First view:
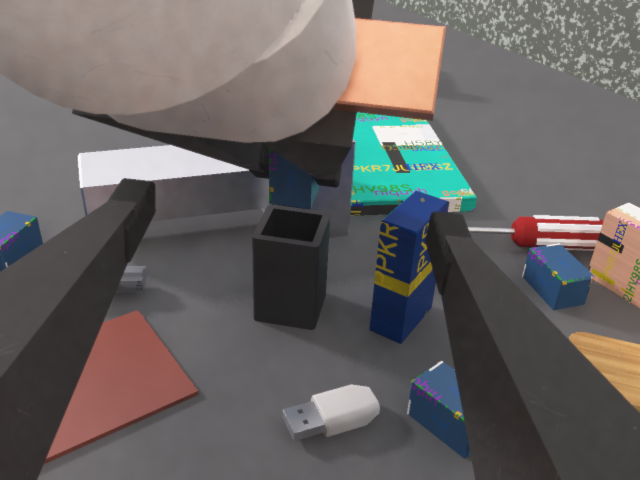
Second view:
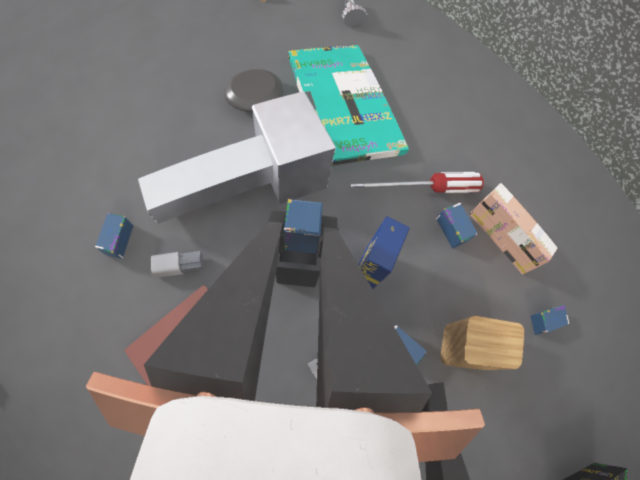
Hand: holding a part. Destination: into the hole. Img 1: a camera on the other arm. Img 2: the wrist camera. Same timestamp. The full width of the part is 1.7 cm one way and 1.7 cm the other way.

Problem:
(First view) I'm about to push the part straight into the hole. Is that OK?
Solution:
Yes. It's lined up and straight, so slide it straight in.
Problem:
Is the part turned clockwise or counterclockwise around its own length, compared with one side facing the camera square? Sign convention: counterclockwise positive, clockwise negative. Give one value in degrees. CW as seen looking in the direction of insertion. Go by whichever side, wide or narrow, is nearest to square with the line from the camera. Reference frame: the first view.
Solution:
-12.3
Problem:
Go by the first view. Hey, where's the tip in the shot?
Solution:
[294, 197]
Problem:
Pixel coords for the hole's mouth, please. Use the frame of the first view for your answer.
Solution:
[292, 224]
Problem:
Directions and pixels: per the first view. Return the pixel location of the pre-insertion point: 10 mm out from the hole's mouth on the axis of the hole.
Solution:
[292, 204]
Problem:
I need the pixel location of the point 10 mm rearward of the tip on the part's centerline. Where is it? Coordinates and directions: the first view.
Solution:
[294, 176]
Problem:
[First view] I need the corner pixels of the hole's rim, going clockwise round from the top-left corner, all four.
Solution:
[273, 208], [322, 215], [312, 242], [260, 234]
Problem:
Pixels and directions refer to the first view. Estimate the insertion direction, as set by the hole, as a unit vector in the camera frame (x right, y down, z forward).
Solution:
[-0.04, 0.83, 0.55]
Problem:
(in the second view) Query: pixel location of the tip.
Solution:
[301, 237]
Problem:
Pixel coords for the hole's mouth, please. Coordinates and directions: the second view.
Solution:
[299, 245]
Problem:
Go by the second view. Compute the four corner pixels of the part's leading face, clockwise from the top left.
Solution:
[289, 223], [316, 226], [314, 252], [286, 249]
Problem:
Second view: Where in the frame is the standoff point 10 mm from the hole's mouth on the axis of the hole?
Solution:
[300, 239]
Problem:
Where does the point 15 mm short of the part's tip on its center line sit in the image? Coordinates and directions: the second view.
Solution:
[302, 227]
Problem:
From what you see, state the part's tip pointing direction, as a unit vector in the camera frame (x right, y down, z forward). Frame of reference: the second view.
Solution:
[-0.08, 0.35, 0.93]
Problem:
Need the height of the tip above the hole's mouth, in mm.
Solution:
12.9
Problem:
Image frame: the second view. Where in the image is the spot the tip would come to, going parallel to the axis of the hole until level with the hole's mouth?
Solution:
[300, 245]
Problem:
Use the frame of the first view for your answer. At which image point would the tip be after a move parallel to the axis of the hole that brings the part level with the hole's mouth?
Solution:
[293, 224]
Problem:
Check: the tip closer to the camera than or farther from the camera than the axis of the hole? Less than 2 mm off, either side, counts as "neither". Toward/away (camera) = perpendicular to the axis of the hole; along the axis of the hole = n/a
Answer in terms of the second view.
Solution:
neither
